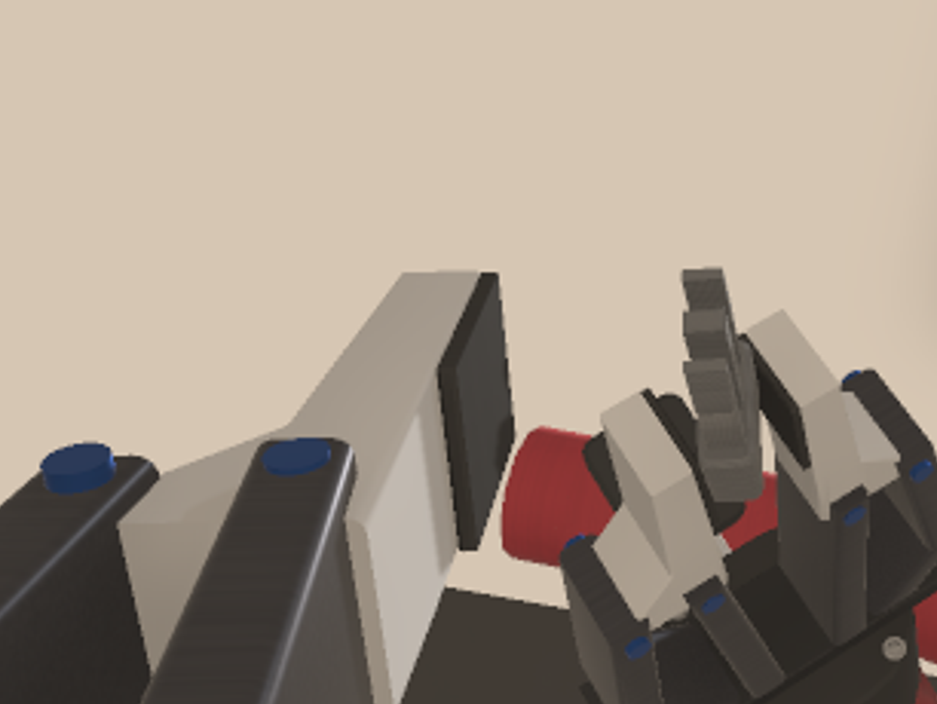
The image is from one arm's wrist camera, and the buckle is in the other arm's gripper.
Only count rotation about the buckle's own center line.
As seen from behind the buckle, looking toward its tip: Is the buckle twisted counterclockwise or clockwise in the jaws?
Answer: counterclockwise
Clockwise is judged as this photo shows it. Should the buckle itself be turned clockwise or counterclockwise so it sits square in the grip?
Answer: counterclockwise
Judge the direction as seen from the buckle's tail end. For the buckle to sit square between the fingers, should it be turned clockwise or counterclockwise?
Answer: clockwise
